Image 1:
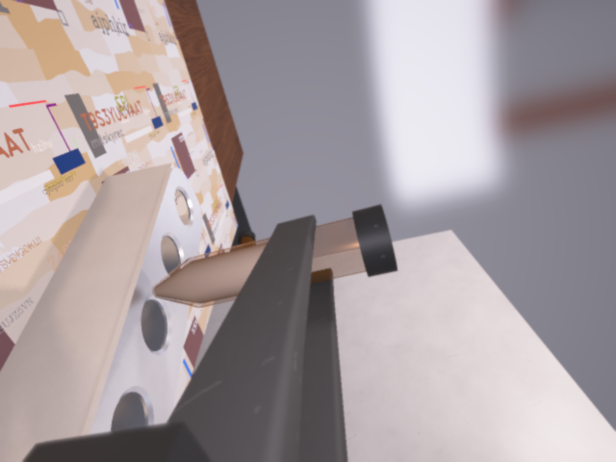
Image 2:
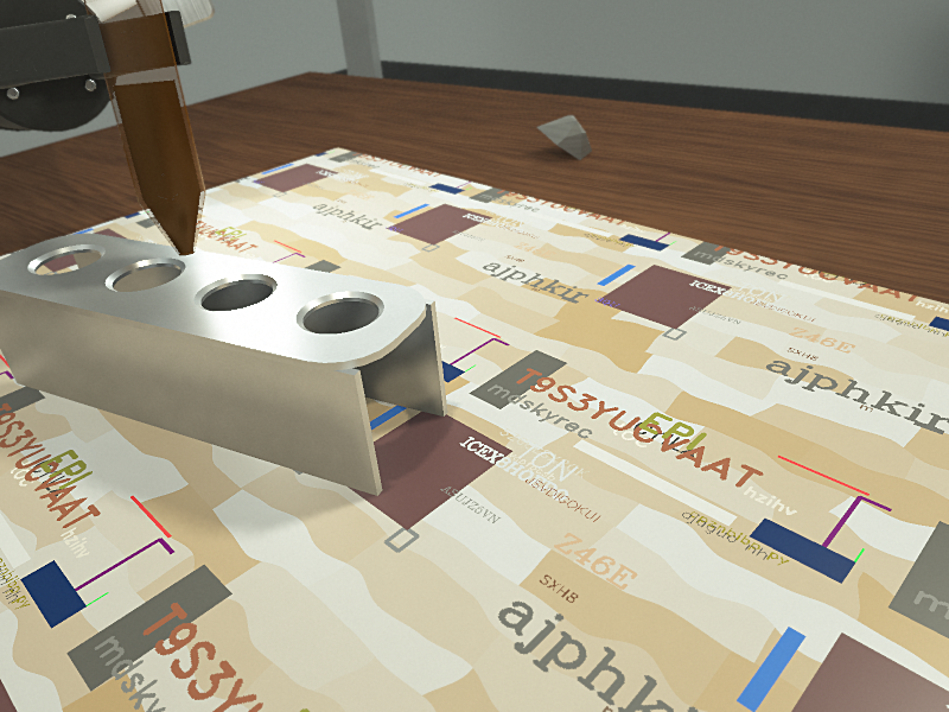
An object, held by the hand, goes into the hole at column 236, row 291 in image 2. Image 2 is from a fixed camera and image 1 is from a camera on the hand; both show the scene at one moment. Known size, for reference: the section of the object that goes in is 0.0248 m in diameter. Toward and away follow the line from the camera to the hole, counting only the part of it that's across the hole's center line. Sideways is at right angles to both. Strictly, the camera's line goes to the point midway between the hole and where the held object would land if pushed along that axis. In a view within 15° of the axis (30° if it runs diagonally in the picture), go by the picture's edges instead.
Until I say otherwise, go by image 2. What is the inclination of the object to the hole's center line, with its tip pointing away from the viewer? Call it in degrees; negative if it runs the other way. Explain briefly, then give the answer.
Tip at (186, 253)
50 mm back along its center line: (153, 122)
If it were straight, that would be at (147, 126)
The difference has a component of 4.2 px away from the viewer
At about 0.6 px/mm, that's 4.2 / 0.6 = 7.0 mm
Its rear end leans asin(7.0 / 50) = 8° that way, so its tip points toward the viewer
Answer: -8
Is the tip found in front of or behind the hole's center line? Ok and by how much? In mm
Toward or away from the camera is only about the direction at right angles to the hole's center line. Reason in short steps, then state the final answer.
Image 2: tip at (186, 253), hole at (236, 291)
Image 1: tip at (156, 291), hole at (173, 255)
Let g be the gap along the axis, d the offset away from image 2's camera, and s the offset to the right in image 2
s ≈ -13.3 mm
In image 2 it looks 18.8 mm out along the axis: 0.91 g + 0.41 d + 0.01 s = 18.8
In image 1 it looks -11.1 mm out along the axis: 0.91 g - 0.41 d - 0.02 s = -11.1
Solving: g = 4.2 mm, d = 36.9 mm
Answer: behind, 36.9 mm
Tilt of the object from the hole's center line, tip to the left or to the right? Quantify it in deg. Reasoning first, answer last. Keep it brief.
Tip at (186, 253)
50 mm back along its center line: (153, 122)
If it were straight, that would be at (147, 126)
The difference has a component of 6.8 px to the right
At about 2.91 px/mm, that's 6.8 / 2.91 = 2.3 mm
Its rear end leans asin(2.3 / 50) = 3° that way, so its tip points to the left
Answer: left, 3°
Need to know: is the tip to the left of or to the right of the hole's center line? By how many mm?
left, 13.3 mm
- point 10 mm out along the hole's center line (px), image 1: (189, 252)
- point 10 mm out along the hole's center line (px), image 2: (229, 266)
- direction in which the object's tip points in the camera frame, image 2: [0.08, 0.91, 0.40]
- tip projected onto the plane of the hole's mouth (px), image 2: (189, 262)
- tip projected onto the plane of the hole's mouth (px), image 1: (148, 293)
